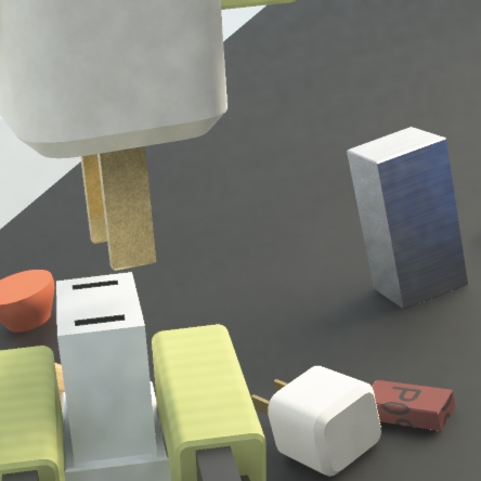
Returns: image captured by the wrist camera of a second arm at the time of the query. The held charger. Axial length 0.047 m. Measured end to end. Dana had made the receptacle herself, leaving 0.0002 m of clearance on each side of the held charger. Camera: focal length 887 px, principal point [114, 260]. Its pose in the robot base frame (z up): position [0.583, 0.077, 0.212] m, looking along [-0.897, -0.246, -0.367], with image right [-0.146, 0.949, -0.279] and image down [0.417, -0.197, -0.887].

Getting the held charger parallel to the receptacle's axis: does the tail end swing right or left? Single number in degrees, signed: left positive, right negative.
0

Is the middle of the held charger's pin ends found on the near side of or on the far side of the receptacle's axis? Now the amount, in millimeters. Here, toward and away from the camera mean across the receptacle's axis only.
8.2 mm to the far side

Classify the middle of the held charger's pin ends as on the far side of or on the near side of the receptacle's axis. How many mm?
8.2 mm to the far side

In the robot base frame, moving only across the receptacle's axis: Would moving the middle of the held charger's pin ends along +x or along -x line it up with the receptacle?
+x

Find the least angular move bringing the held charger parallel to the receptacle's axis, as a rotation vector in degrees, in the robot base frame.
[0, 0, 0]

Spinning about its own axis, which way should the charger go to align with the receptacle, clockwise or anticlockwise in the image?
It should go clockwise.

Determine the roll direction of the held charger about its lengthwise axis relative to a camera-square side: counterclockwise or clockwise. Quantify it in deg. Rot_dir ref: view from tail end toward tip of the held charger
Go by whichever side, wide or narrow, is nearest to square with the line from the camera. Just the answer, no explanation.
12° counterclockwise

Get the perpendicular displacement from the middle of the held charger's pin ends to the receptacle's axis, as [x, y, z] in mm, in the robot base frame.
[8.9, -2.5, 1.0]

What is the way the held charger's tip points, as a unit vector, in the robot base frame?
[0.07, -0.17, -0.98]

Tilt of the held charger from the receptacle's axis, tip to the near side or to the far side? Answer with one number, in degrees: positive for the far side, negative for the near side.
0

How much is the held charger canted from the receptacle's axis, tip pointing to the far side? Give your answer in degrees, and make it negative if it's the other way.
0

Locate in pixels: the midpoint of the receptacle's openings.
[97, 301]

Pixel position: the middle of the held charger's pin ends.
[122, 252]

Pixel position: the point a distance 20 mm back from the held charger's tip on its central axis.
[107, 118]

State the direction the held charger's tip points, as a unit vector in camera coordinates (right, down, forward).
[0.11, 0.93, 0.34]

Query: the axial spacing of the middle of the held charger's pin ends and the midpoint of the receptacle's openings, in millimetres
3.9

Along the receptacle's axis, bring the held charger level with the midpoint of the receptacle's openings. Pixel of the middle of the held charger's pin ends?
[124, 277]
